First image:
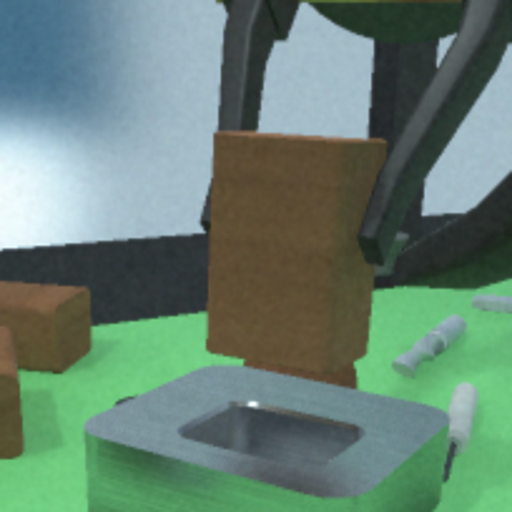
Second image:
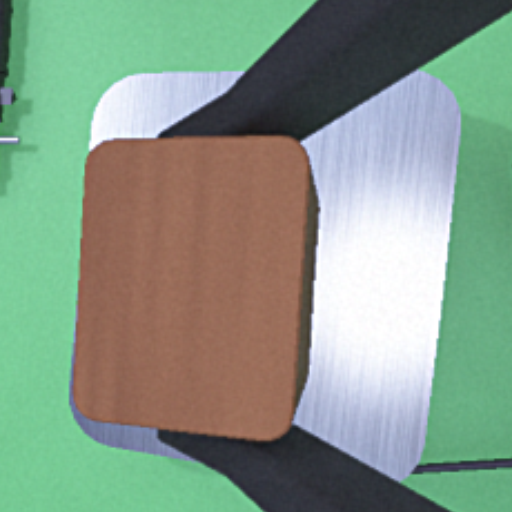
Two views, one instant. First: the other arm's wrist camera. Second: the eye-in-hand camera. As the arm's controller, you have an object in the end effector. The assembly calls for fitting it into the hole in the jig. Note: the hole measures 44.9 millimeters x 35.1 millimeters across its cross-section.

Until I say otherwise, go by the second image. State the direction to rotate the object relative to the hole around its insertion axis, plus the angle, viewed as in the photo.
clockwise, 2°
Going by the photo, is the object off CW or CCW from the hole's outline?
It's off 2° CCW.
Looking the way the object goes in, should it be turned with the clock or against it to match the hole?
With it
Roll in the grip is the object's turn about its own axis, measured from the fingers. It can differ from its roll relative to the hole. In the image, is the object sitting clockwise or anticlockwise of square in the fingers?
clockwise
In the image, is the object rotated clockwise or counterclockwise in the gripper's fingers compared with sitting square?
clockwise
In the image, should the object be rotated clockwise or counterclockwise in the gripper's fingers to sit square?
counterclockwise
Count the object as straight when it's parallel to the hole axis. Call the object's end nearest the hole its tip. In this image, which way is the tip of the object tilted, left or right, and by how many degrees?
Left, 3 degrees
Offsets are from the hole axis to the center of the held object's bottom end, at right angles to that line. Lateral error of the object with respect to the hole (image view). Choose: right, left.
Right
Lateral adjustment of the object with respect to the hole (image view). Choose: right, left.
Left
